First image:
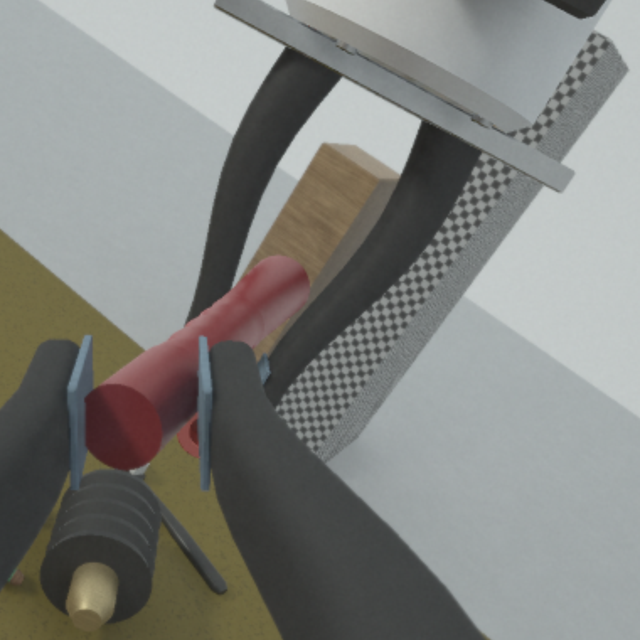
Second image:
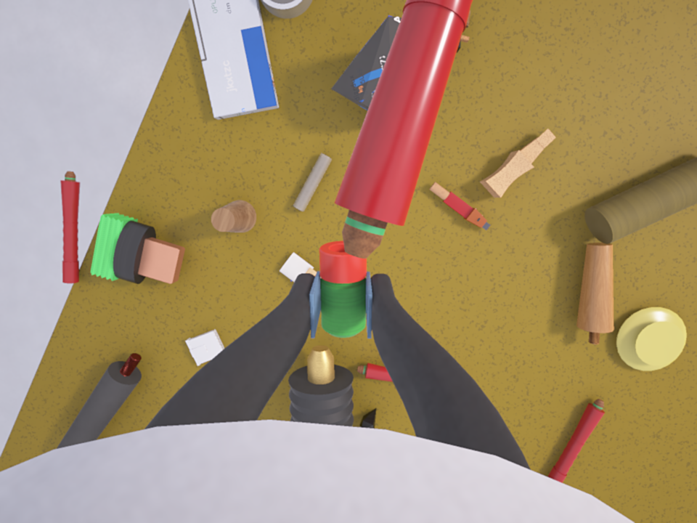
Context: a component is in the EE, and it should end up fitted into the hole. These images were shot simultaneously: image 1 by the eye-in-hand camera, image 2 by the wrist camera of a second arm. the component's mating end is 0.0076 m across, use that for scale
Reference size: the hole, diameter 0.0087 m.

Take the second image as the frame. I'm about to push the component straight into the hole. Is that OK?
Not yet. Swing the component's rear end 18.1° to the left and 8.6° nearer to the camera, pivoting on its tip. Move the component 3 mm to the left and 47 mm further from the camera. Then guide it straight in.
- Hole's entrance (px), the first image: [206, 432]
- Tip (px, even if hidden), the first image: [287, 278]
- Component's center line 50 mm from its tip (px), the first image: [222, 335]
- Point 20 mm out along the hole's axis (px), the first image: [209, 465]
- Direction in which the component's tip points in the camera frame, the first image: [0.35, -0.24, 0.91]
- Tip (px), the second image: [355, 254]
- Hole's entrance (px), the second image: [343, 247]
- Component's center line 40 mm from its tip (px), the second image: [428, 35]
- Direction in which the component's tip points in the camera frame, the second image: [-0.31, 0.93, 0.19]
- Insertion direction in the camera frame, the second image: [0.00, 0.94, 0.35]
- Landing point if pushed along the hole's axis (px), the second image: [355, 320]
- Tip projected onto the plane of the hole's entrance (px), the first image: [280, 265]
